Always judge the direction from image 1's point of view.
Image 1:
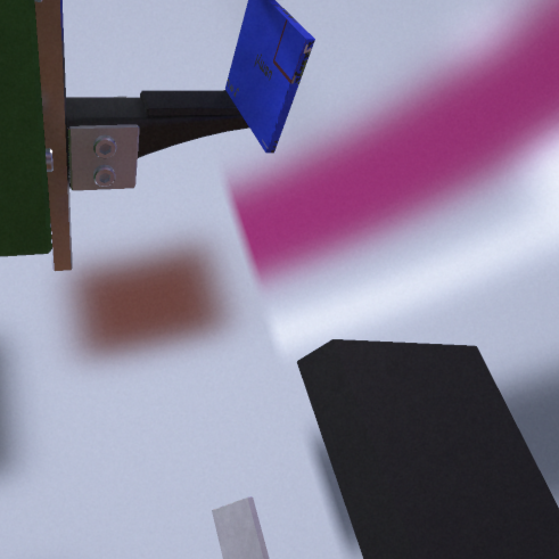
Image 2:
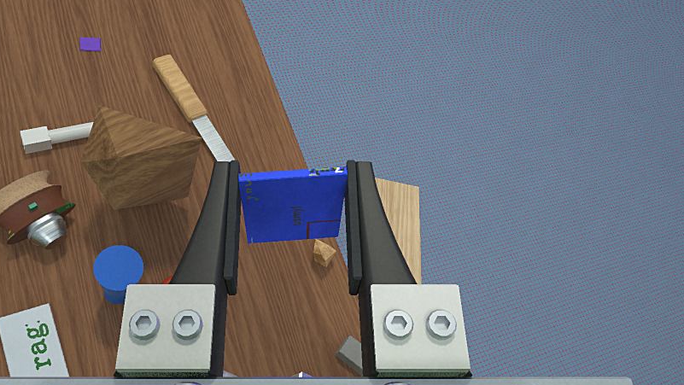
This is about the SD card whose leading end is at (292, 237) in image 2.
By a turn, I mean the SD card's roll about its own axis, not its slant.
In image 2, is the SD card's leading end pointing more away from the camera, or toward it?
Away

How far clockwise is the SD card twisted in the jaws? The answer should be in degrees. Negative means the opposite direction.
5

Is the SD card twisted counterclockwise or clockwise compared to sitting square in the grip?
Clockwise
